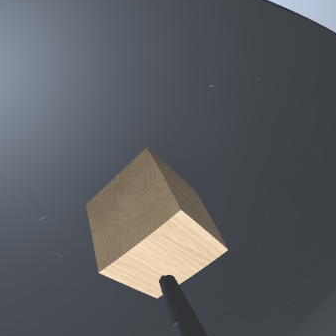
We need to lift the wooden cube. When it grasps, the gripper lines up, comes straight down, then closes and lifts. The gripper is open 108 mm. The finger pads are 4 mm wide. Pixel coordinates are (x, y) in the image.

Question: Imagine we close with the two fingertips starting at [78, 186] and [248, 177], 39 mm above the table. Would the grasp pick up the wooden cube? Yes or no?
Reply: No
